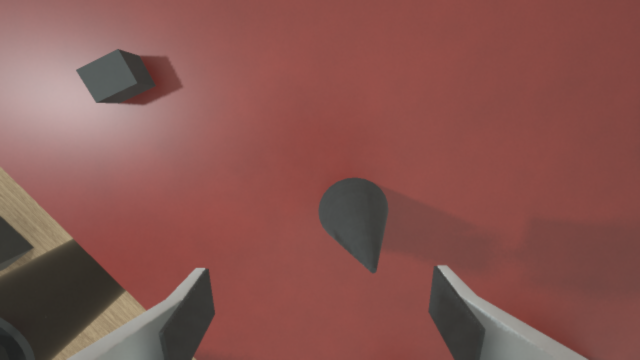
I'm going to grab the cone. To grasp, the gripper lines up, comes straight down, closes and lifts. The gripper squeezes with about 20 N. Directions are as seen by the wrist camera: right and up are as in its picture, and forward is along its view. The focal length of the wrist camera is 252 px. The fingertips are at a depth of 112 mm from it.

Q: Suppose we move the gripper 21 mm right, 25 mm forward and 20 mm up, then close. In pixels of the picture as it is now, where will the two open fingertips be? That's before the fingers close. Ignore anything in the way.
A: (270, 234) and (448, 232)

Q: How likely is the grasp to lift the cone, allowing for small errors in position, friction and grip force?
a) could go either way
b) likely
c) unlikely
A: b
